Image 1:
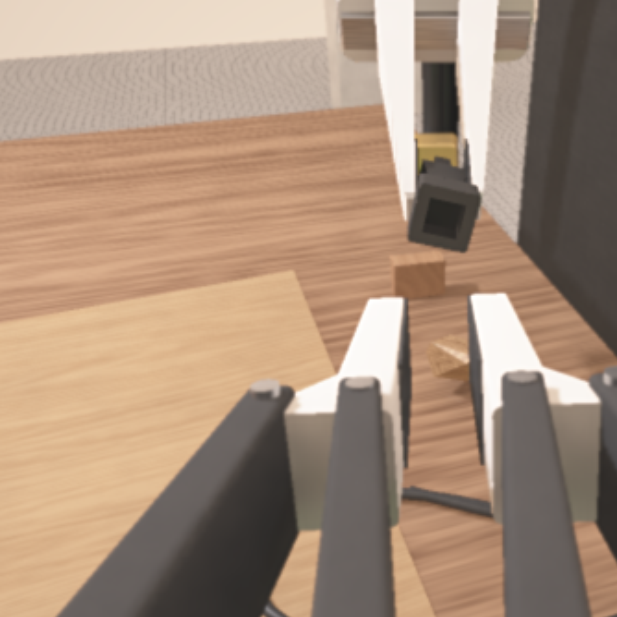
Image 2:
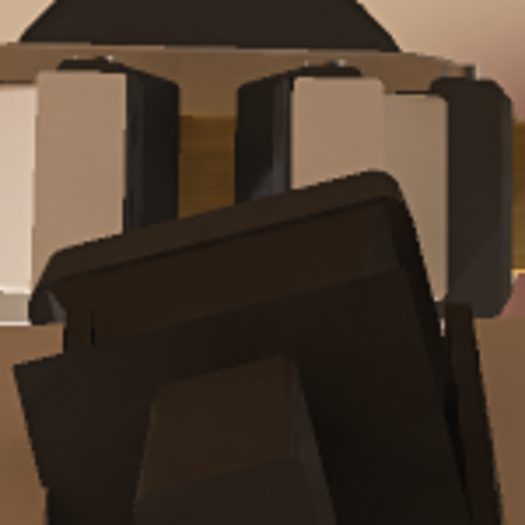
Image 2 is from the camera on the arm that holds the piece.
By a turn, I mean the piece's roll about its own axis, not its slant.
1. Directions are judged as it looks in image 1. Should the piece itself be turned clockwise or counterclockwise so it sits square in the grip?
counterclockwise
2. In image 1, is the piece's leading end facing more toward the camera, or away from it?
toward
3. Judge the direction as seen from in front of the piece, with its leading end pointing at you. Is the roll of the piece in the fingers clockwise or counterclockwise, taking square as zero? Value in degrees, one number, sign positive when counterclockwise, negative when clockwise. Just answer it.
-13.0
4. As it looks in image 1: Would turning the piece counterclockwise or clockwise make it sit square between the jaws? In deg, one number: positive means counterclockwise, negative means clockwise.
13.0
